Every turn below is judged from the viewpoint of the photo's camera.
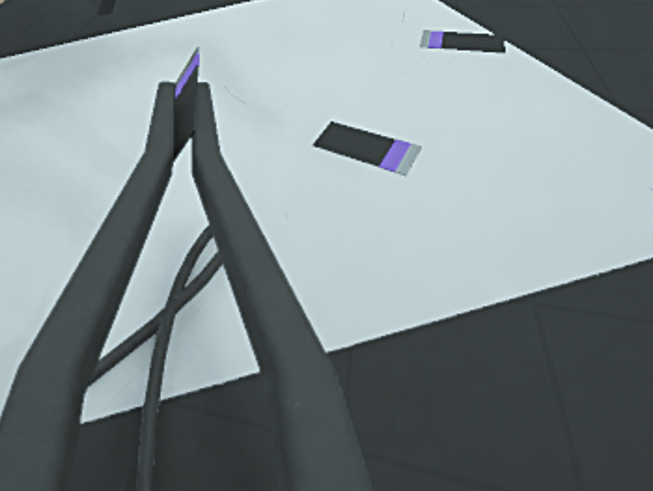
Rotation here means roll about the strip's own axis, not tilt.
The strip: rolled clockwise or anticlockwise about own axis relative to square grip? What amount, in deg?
25.1 deg clockwise
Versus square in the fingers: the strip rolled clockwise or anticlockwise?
clockwise
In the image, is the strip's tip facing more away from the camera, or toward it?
away
